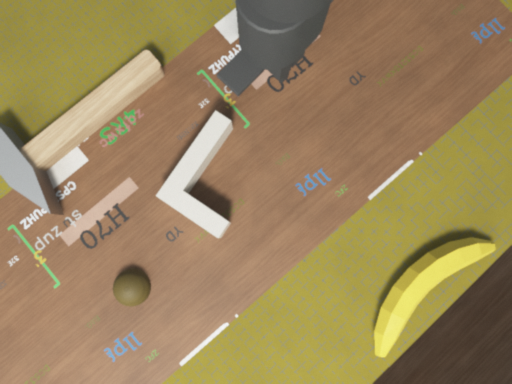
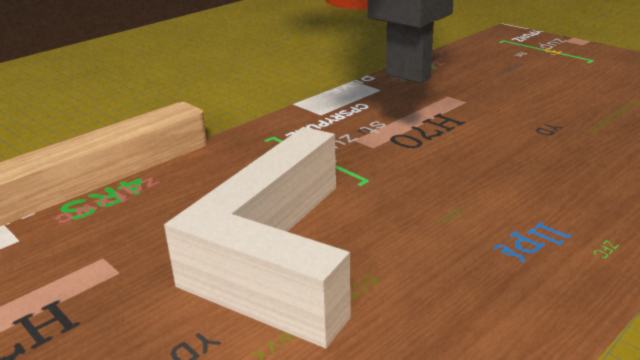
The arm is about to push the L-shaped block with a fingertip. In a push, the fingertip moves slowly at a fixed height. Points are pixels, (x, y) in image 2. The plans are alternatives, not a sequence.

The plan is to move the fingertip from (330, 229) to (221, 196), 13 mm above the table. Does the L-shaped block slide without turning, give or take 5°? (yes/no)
no

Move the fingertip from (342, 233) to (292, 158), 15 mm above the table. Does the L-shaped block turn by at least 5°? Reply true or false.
true

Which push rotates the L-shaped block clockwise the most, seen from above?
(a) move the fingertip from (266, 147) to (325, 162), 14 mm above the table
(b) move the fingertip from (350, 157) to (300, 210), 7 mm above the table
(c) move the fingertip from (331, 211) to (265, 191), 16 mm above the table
(a)

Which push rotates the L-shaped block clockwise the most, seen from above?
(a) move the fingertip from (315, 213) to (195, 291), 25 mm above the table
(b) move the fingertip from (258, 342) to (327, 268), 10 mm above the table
(a)

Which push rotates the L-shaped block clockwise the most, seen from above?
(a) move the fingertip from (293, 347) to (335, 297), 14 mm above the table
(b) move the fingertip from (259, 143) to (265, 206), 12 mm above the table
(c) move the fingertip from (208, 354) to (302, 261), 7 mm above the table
(b)
